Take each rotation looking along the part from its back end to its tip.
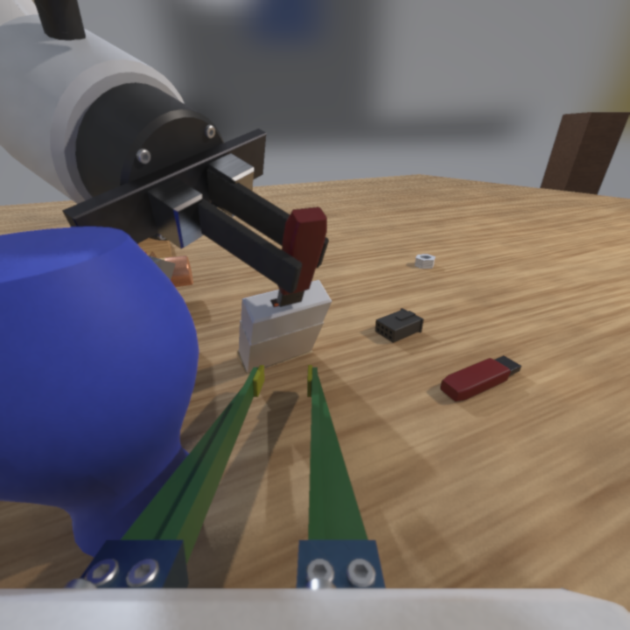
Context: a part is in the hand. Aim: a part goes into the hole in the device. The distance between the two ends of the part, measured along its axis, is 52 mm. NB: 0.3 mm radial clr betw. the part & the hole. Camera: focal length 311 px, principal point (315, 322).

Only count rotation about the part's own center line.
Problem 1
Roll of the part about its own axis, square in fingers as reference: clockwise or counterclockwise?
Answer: Clockwise
